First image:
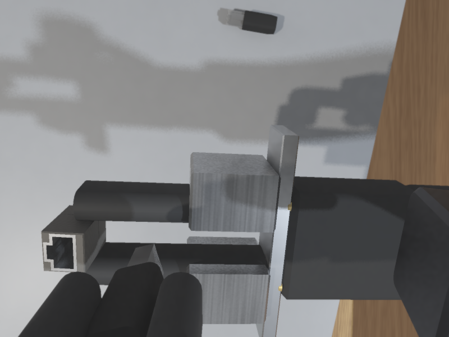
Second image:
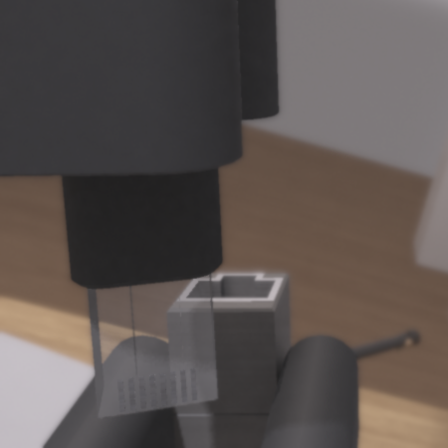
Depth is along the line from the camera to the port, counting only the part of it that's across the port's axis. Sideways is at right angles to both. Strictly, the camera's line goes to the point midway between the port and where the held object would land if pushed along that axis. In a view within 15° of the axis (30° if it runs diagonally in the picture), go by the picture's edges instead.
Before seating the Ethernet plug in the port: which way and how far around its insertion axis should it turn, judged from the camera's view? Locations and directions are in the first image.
clockwise 18°

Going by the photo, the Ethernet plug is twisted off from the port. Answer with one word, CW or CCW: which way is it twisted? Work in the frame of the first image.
CCW

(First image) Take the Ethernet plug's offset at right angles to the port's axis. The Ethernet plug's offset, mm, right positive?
26.8 mm
